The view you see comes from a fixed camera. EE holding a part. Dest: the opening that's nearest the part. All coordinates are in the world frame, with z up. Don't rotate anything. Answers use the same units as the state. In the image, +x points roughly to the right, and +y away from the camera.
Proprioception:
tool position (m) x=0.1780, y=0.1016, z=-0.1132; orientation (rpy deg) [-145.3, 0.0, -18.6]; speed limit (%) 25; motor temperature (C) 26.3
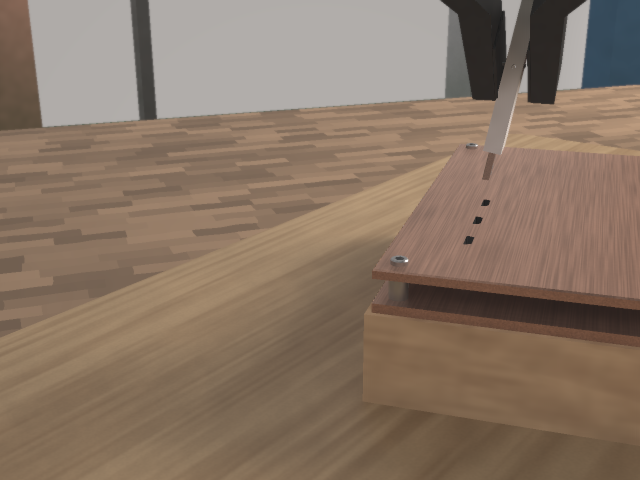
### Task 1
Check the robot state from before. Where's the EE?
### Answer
x=0.1780, y=0.1016, z=-0.1132
